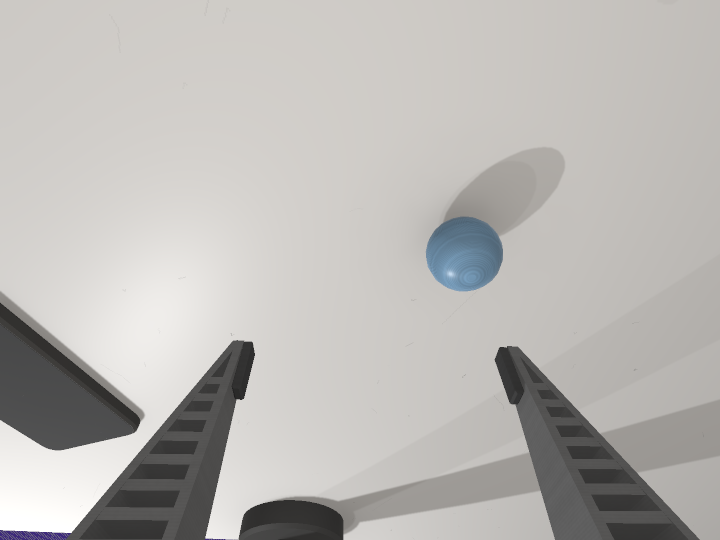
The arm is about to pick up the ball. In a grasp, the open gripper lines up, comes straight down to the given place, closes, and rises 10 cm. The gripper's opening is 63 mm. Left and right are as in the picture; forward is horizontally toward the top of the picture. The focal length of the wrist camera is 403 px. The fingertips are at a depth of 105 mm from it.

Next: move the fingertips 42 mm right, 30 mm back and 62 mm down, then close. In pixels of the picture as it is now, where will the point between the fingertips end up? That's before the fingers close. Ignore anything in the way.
(466, 283)

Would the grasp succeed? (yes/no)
no

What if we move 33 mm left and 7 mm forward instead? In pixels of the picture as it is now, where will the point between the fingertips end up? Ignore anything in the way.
(244, 331)
